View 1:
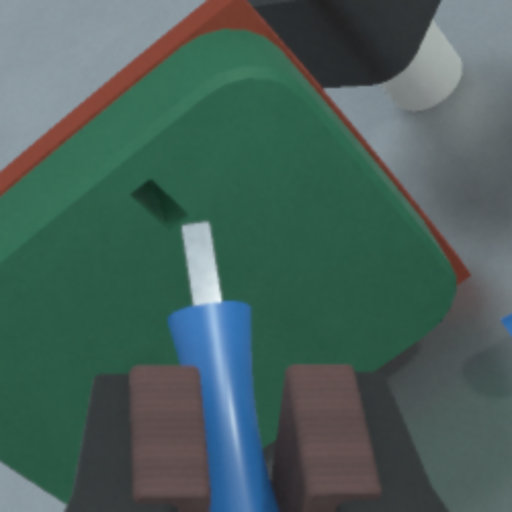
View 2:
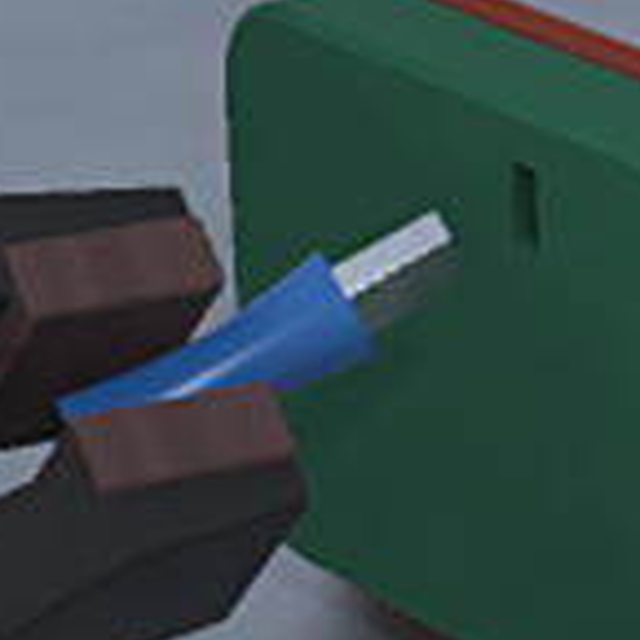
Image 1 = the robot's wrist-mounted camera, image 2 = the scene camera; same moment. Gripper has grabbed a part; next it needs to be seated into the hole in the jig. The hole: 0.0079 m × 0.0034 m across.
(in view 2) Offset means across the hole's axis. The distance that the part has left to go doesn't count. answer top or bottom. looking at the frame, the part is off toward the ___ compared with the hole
bottom
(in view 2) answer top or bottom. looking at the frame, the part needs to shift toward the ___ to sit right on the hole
top
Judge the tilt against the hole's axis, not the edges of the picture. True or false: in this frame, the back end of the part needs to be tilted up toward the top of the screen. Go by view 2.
True
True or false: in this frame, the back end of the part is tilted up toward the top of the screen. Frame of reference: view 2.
False
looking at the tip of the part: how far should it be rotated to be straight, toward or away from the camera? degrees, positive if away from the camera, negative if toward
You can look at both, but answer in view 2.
+31°
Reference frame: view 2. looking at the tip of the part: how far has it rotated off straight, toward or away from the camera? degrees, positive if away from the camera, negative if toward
-31°
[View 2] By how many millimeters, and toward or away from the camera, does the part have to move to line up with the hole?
3.4 mm away from the camera.
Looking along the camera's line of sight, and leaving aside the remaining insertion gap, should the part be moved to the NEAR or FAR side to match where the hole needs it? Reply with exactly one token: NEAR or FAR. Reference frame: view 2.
FAR
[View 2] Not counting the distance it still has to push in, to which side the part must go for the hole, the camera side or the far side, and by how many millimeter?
To the far side, 3.4 mm.
